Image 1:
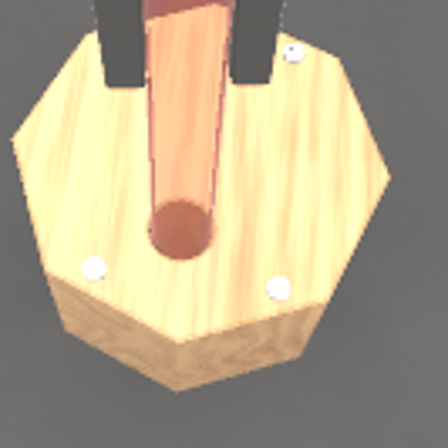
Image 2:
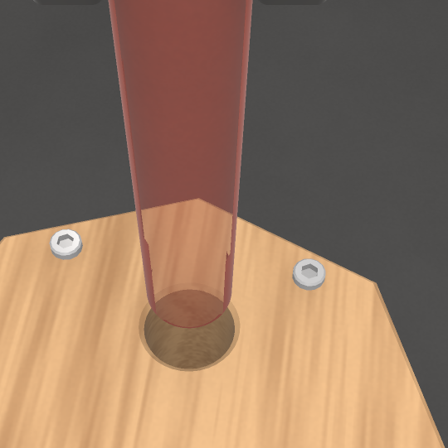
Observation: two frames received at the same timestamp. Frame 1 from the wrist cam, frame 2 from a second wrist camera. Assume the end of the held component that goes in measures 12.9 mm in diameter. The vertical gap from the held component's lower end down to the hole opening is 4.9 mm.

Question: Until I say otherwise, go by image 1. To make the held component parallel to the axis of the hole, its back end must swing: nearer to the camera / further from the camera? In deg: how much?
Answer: 4° nearer

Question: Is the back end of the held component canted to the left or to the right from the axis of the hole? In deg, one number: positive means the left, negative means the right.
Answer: 0
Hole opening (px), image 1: [181, 228]
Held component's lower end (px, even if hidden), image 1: [181, 233]
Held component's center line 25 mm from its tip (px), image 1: [183, 175]
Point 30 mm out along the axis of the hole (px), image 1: [183, 168]
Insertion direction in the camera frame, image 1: [0.00, 0.43, 0.90]
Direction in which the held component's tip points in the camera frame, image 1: [0.00, 0.48, 0.87]
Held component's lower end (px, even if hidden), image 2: [189, 292]
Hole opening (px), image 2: [189, 325]
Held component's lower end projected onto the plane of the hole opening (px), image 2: [189, 308]
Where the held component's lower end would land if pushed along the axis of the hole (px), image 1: [181, 241]

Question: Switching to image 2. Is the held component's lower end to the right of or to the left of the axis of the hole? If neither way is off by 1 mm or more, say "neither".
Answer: neither
